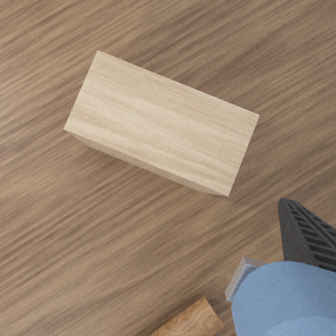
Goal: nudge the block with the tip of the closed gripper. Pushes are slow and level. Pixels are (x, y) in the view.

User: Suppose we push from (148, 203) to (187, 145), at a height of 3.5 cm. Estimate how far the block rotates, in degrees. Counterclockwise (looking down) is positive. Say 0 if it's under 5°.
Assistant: 26
